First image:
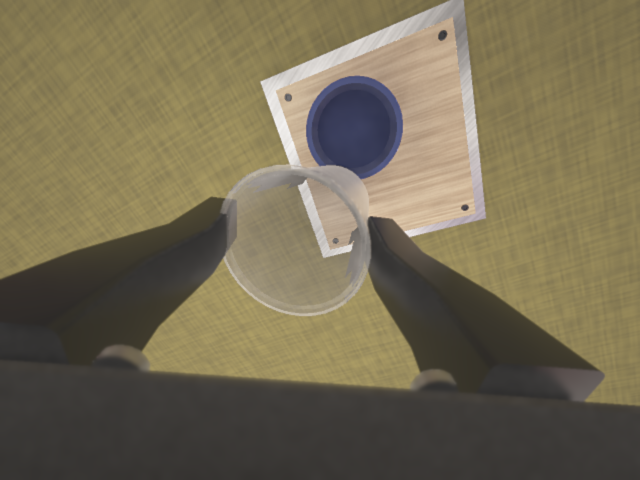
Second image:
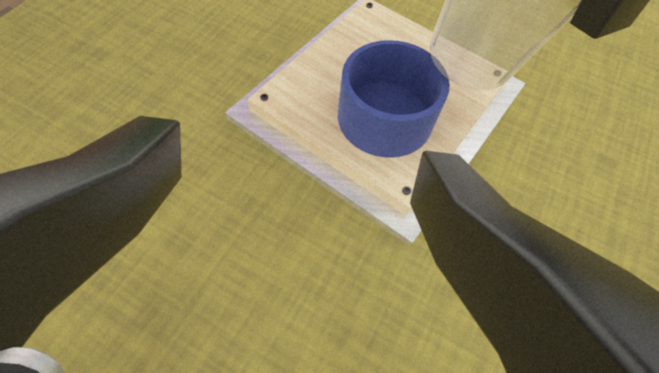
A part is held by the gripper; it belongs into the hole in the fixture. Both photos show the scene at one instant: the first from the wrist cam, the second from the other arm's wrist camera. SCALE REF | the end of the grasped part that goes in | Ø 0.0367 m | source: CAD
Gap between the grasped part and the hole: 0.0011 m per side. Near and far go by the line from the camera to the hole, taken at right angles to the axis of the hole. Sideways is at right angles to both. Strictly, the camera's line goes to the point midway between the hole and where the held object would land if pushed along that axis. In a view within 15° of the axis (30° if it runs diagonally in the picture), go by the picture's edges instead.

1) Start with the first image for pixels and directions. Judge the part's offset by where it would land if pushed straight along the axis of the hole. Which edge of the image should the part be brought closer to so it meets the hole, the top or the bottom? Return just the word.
top
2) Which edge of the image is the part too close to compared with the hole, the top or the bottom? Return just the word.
bottom
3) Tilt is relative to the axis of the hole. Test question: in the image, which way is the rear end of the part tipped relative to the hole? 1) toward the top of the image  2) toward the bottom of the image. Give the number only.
1
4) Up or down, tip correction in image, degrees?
Up 2°
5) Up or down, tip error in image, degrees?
Down 2°
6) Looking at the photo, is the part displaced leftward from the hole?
Yes
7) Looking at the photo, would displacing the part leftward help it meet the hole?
No
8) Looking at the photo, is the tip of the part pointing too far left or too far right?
It's pointing too far right.
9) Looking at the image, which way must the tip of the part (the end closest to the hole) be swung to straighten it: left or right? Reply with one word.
left
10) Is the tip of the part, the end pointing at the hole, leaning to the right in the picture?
Yes
